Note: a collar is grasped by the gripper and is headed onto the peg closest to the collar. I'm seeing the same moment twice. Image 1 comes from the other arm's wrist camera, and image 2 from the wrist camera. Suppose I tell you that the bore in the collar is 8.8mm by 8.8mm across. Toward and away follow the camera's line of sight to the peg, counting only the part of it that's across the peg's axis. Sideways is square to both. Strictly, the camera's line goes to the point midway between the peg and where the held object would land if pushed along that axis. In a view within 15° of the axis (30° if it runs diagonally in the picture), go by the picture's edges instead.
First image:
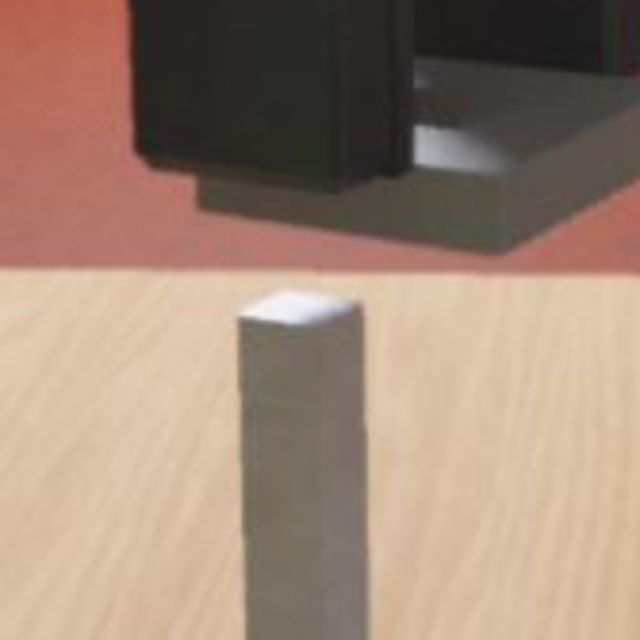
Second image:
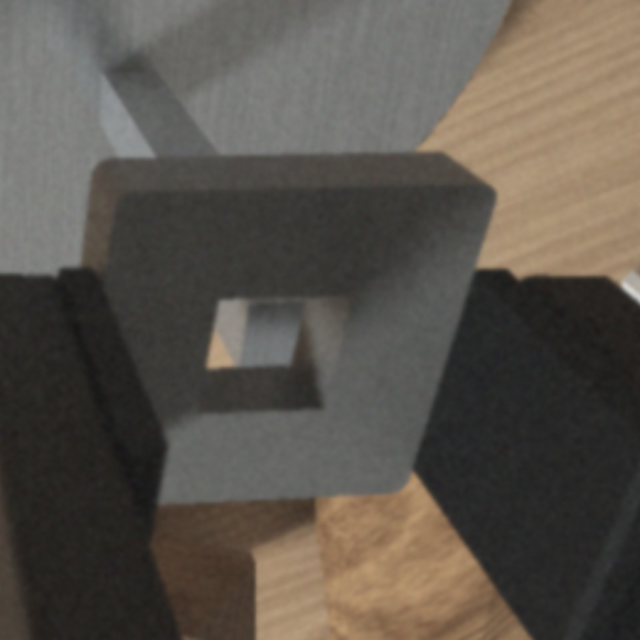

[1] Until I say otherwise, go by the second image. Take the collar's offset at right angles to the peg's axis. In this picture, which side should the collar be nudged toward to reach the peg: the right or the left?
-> It should be nudged toward the right.
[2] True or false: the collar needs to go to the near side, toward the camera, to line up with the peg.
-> False
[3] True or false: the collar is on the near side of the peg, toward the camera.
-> True
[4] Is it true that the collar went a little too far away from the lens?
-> No
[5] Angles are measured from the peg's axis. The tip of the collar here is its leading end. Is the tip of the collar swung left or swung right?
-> It's swung left.
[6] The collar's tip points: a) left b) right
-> a
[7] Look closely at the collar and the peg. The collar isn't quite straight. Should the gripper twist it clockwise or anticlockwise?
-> anticlockwise
